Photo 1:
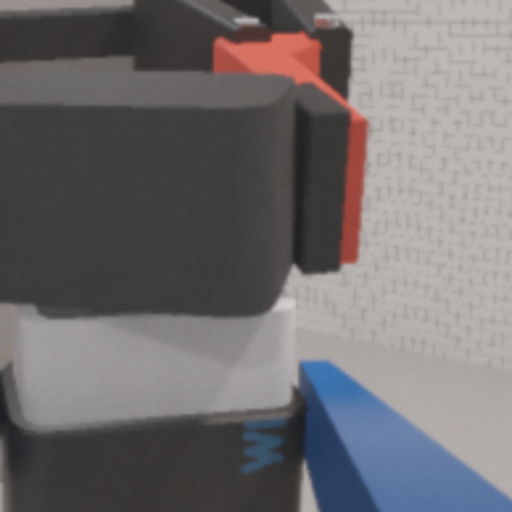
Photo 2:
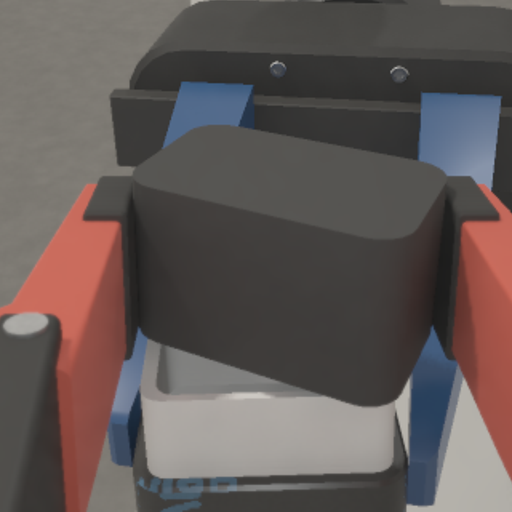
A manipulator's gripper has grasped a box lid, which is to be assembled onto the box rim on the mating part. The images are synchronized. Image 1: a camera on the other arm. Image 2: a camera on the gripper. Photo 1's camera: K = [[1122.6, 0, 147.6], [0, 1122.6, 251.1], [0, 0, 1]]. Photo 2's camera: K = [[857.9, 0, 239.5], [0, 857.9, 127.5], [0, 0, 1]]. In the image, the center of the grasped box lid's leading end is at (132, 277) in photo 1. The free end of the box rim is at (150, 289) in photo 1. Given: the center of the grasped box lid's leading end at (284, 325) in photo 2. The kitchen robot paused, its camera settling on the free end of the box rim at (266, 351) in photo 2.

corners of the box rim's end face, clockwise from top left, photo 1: (9, 272), (256, 260), (302, 308), (23, 325)
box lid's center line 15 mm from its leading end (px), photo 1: (128, 176)
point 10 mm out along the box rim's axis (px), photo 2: (264, 299)
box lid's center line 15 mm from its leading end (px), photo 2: (287, 245)
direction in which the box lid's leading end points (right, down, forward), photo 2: [-0.01, 0.93, 0.38]
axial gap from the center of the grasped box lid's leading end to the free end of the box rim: 3 mm
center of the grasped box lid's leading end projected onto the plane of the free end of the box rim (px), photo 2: (285, 340)
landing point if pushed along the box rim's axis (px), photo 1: (131, 297)
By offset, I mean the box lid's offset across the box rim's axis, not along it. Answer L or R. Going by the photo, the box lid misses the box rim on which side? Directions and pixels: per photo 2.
R
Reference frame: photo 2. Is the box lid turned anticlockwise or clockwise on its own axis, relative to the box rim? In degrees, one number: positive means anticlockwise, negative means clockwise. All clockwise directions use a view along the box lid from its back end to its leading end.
-26
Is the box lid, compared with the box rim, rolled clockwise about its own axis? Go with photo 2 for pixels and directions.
yes
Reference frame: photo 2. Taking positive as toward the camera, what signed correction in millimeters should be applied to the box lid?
+3 mm
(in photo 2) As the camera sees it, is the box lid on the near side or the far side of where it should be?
the far side
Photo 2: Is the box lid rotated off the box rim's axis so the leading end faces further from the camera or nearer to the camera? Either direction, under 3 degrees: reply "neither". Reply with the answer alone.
neither
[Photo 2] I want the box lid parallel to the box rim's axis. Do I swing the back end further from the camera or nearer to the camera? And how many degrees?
0 degrees
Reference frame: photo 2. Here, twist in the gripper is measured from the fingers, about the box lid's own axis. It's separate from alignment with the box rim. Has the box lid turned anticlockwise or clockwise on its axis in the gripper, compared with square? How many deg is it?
clockwise, 26 degrees
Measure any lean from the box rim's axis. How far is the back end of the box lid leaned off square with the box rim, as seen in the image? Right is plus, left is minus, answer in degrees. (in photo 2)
2°
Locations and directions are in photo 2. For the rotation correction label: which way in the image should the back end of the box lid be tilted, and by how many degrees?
Left, 2°
